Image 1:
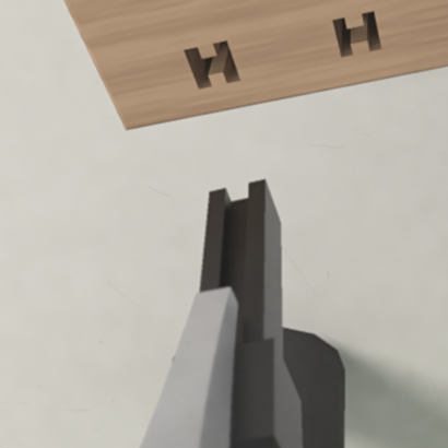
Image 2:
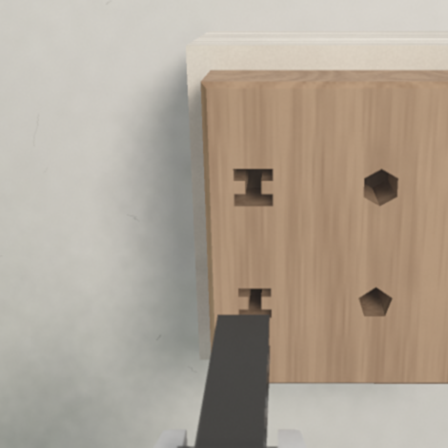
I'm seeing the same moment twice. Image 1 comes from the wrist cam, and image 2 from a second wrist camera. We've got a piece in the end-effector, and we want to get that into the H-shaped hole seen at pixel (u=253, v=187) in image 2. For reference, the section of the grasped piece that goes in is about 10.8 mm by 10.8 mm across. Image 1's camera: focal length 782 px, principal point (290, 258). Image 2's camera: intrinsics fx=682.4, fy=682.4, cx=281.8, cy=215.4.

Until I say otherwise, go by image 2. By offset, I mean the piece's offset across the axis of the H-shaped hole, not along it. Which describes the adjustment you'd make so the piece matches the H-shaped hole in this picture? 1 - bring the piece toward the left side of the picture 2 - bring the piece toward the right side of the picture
1

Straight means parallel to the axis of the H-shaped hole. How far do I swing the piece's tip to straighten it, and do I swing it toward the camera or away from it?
5°, away from the camera

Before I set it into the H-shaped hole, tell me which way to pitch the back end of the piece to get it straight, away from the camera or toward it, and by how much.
Toward the camera by 5°

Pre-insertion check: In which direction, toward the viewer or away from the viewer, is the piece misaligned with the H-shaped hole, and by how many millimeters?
Away from the viewer, 15.0 mm
